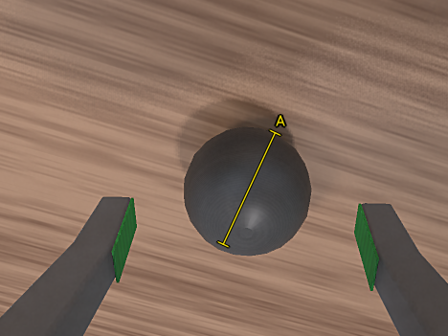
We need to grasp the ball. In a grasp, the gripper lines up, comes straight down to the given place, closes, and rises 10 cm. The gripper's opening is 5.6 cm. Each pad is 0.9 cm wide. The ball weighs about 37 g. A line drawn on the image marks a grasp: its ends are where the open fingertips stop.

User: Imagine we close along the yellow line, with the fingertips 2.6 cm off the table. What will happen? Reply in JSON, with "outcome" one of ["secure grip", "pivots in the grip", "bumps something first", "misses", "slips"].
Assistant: {"outcome": "secure grip"}
